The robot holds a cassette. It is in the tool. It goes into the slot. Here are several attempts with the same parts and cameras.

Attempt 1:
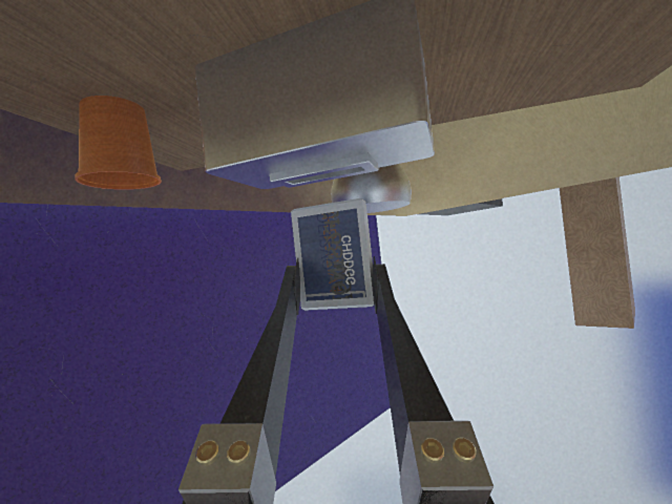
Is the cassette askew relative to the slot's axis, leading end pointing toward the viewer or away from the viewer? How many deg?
0°
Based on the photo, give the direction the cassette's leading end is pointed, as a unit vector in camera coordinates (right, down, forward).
[-0.11, -0.99, 0.02]

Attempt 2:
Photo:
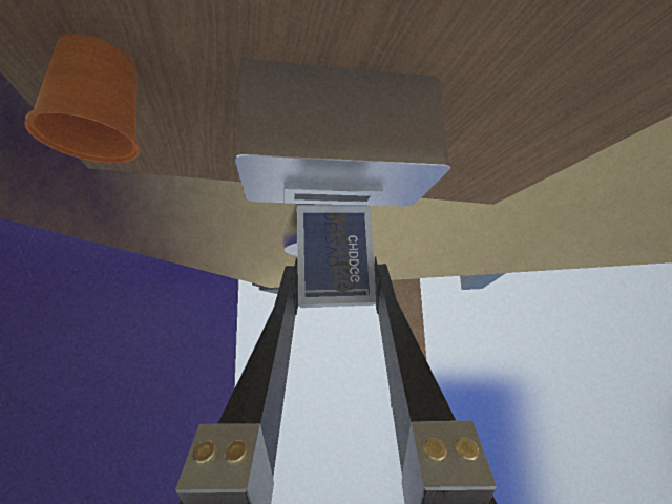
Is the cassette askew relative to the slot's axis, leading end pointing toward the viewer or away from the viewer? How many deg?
0°
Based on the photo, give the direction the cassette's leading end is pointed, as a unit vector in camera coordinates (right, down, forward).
[-0.04, -0.97, 0.22]

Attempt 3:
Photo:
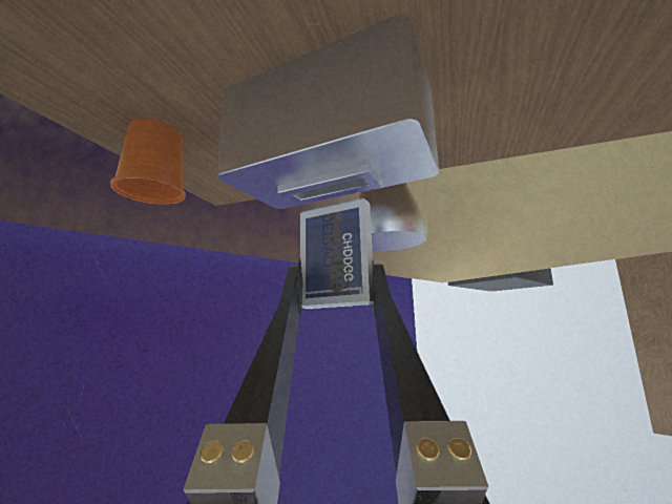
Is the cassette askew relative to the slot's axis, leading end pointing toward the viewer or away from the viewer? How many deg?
0°
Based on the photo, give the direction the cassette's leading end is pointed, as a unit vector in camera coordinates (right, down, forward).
[-0.03, -0.97, 0.23]

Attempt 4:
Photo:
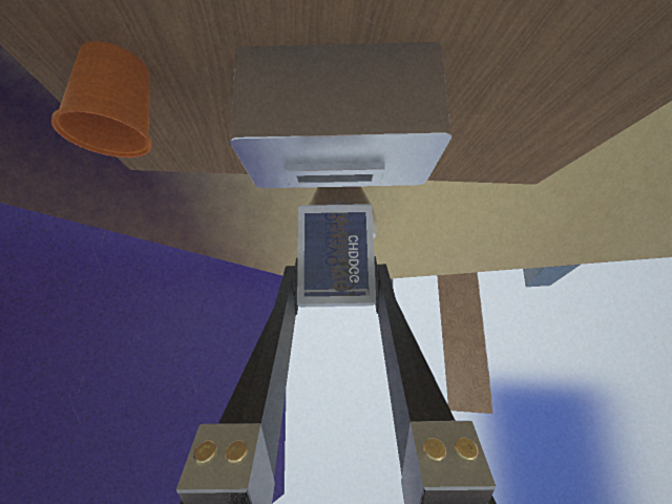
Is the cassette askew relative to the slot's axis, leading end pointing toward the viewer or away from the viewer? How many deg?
0°
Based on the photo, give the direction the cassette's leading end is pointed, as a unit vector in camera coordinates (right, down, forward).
[-0.02, -0.97, 0.23]

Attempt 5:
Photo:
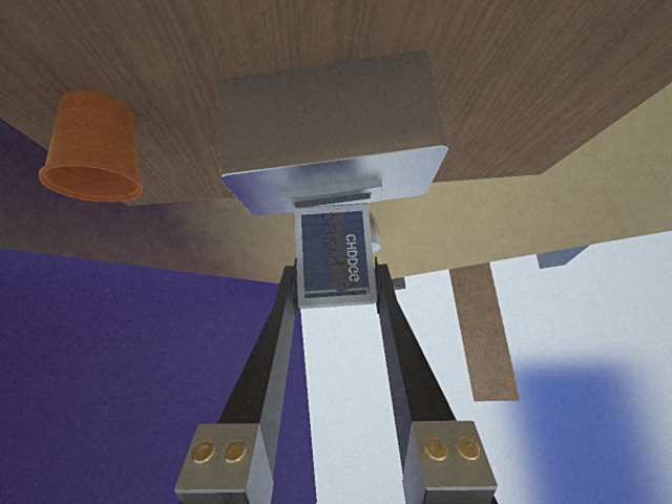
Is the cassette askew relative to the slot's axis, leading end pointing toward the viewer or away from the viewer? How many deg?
0°
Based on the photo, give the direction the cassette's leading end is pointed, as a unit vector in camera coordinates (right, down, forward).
[-0.07, -0.97, 0.23]

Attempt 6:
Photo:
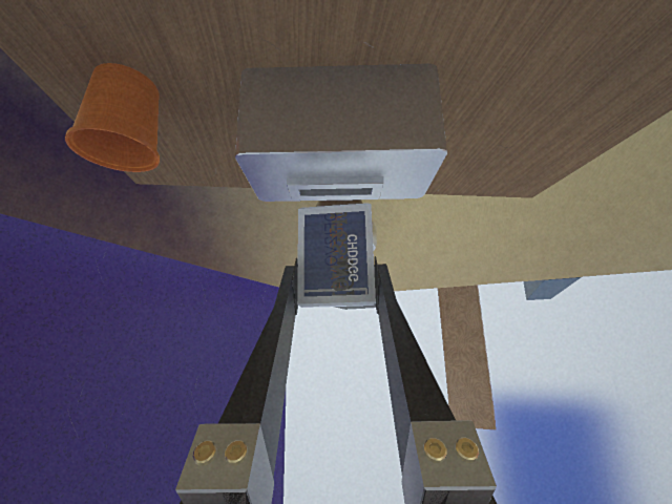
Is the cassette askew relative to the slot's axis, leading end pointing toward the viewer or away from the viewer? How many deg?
0°
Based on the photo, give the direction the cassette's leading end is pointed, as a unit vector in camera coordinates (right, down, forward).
[-0.02, -0.96, 0.26]

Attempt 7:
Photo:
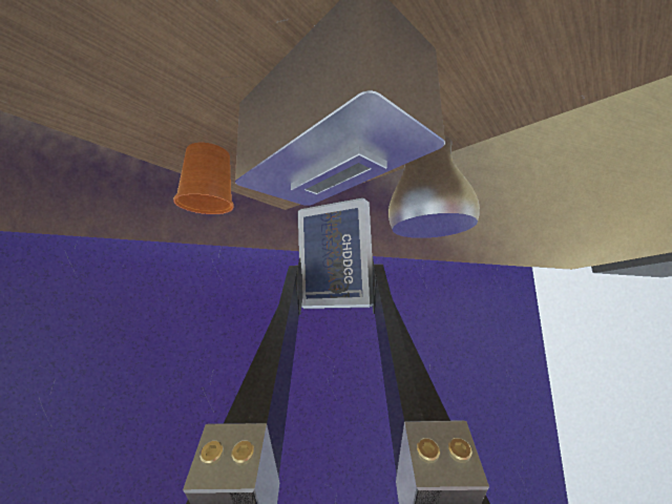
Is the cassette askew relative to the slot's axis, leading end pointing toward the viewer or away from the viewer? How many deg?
toward, 6°
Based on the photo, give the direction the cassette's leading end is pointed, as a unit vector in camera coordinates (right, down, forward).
[-0.04, -0.99, 0.12]

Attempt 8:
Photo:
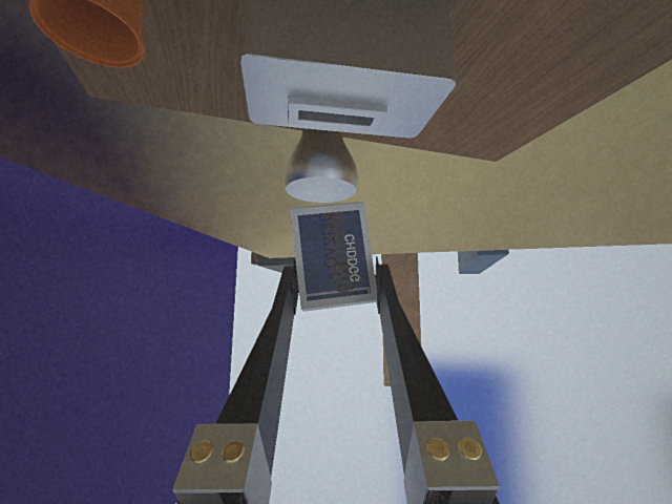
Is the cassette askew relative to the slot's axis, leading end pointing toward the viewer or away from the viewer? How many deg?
toward, 2°
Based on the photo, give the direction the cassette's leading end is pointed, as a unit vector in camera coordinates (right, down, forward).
[-0.12, -0.98, 0.15]
